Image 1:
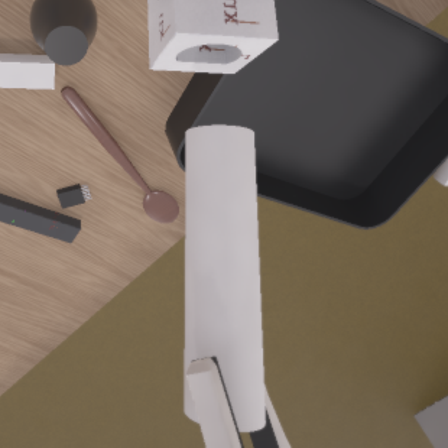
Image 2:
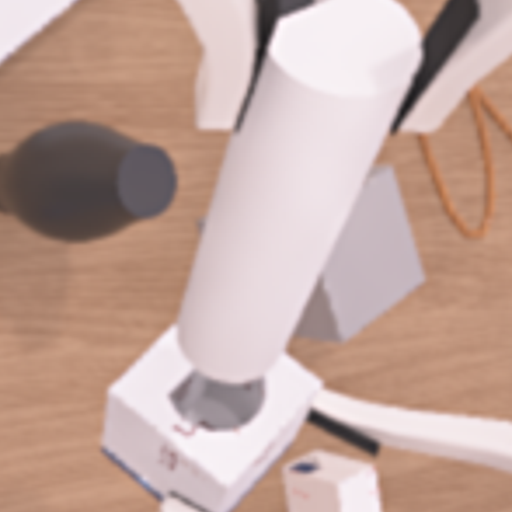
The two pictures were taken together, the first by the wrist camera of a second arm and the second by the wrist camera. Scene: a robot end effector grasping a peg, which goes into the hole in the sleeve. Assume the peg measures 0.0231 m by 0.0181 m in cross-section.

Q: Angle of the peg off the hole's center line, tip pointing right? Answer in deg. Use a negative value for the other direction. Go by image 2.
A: -2

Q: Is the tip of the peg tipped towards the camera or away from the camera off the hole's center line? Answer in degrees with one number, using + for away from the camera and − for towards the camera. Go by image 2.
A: -3

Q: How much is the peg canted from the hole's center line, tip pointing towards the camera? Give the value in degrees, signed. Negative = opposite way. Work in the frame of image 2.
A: +3

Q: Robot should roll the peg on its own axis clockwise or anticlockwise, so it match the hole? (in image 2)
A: anticlockwise

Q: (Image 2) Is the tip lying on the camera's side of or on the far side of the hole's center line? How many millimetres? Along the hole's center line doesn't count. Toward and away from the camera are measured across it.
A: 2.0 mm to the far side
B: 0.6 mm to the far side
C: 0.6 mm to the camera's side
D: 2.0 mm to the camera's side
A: D
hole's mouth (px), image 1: (208, 56)
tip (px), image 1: (219, 132)
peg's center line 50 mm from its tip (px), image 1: (221, 287)
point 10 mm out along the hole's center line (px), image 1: (210, 82)
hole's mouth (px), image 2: (216, 385)
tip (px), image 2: (229, 334)
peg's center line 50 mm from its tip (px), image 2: (285, 186)
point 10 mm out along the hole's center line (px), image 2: (222, 366)
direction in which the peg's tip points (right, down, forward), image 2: [-0.07, 0.49, 0.87]
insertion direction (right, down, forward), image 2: [-0.02, 0.46, 0.89]
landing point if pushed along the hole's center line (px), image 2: (211, 391)
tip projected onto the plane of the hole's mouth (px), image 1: (214, 56)

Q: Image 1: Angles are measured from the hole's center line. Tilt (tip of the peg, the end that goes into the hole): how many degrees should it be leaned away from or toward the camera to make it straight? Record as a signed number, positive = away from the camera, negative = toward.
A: -2°

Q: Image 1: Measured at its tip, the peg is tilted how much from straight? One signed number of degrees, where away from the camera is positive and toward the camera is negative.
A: +2°
